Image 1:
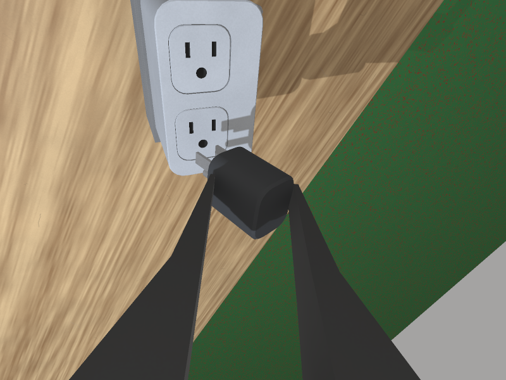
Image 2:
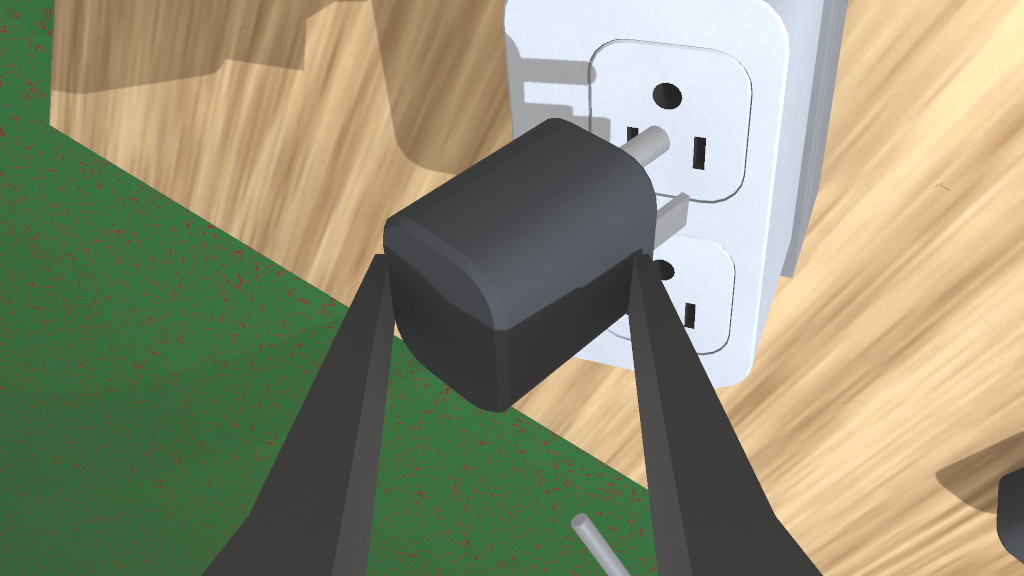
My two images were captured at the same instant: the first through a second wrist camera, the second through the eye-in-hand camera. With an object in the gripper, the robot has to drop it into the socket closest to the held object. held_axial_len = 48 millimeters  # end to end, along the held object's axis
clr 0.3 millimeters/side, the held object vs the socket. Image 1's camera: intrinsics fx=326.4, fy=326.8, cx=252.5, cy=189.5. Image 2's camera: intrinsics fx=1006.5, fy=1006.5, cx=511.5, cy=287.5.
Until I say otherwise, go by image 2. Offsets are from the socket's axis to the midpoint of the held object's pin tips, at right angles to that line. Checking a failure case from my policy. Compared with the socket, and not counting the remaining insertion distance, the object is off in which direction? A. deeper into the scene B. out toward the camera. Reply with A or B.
B

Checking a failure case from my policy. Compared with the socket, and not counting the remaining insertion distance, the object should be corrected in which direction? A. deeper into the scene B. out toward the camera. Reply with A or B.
A

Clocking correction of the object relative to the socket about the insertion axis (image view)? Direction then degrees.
CCW 4 deg

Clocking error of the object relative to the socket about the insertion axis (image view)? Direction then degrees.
CW 4 deg

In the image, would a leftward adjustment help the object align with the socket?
Yes

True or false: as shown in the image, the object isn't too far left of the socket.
True

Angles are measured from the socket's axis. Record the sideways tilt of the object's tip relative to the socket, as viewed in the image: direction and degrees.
Right, 21°

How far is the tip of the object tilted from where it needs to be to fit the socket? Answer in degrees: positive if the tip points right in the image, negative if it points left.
+21°

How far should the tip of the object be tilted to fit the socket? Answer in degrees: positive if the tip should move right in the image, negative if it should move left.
-21°

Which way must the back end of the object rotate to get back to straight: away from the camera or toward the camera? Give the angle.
Toward the camera, 9°
